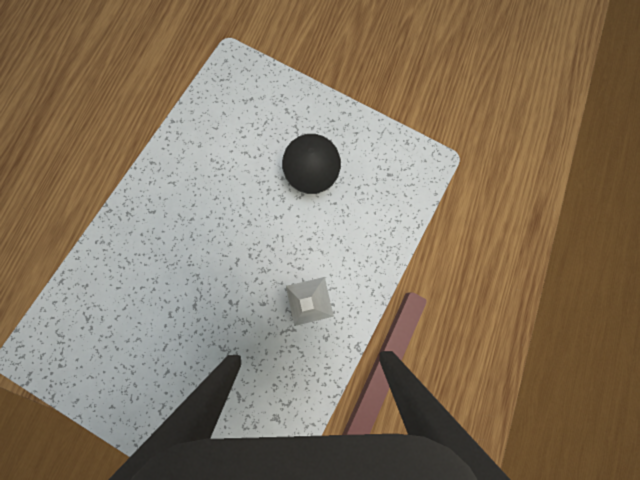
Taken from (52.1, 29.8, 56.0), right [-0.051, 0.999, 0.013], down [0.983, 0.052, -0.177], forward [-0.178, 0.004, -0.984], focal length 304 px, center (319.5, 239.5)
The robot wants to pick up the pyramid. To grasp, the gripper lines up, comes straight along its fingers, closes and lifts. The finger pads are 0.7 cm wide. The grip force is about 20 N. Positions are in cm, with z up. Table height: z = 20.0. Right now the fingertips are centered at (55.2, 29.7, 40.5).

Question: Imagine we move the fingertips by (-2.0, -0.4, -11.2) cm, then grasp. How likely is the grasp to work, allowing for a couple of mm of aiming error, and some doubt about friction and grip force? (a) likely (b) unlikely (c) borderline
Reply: a

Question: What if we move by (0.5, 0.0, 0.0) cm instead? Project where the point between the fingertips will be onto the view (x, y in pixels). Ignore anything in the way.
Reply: (310, 370)

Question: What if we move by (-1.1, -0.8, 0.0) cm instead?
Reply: (296, 335)

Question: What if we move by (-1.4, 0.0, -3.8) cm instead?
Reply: (312, 322)

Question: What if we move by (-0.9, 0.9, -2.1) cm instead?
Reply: (329, 335)
